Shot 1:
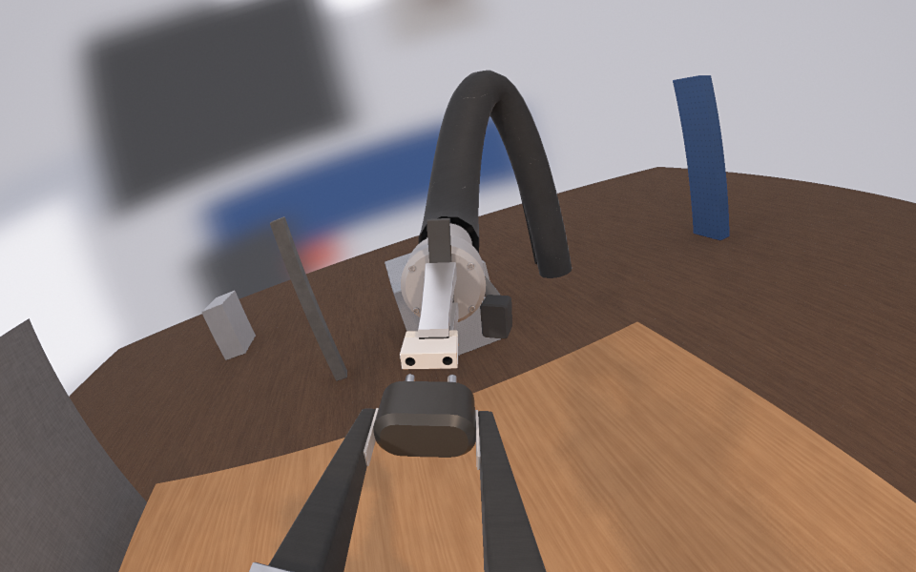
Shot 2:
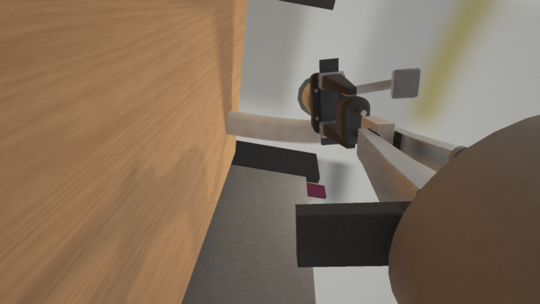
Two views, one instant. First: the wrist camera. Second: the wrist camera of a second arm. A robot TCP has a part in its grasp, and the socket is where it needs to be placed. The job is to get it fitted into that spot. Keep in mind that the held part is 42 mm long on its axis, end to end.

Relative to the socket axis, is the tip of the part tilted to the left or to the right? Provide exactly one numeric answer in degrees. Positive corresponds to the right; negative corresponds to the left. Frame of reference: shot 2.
-1
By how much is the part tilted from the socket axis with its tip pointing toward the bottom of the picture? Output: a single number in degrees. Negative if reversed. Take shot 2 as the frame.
0
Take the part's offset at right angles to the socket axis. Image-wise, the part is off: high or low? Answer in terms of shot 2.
High
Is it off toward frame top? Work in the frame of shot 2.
Yes
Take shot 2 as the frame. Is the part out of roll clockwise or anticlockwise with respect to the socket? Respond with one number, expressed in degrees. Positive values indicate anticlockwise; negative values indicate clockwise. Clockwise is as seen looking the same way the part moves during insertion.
-2
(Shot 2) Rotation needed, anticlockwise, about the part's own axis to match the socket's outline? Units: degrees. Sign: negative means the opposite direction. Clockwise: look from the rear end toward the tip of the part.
2
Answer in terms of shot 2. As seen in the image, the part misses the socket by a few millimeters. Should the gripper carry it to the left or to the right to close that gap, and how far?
To the left, 3.7 mm
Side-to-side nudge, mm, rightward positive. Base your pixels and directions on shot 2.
-3.7 mm
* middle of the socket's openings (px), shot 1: [428, 361]
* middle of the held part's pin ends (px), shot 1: [431, 377]
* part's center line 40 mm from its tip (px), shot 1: [424, 438]
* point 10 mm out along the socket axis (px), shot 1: [427, 372]
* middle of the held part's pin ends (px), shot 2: [363, 126]
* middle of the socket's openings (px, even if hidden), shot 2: [367, 138]
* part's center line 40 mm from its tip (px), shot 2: [348, 116]
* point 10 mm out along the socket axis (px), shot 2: [362, 134]
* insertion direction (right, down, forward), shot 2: [-0.03, 0.32, -0.95]
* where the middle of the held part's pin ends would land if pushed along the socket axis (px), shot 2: [374, 133]
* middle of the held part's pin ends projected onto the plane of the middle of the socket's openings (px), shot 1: [434, 354]
